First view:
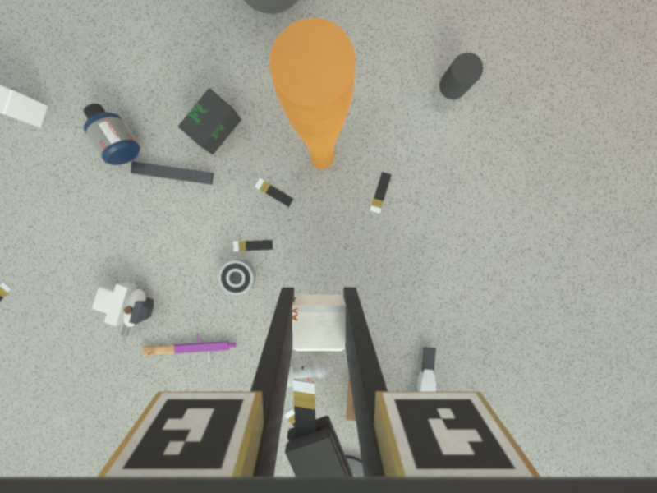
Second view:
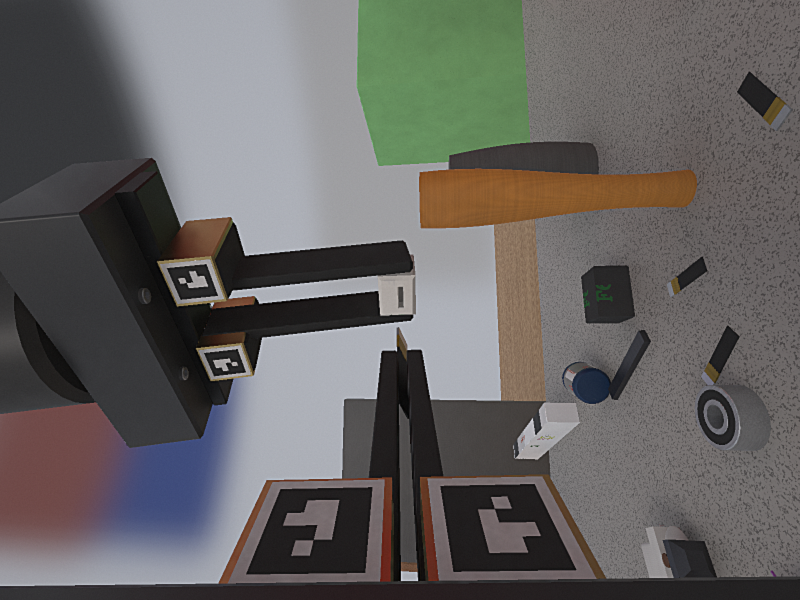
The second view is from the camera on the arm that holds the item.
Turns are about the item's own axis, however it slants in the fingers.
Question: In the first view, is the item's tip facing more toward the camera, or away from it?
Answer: Toward
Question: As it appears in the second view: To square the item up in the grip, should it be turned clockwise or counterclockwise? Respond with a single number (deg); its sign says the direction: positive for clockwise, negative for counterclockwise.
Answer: +19
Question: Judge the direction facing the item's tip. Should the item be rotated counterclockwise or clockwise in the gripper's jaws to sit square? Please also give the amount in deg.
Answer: Counterclockwise, 19 deg
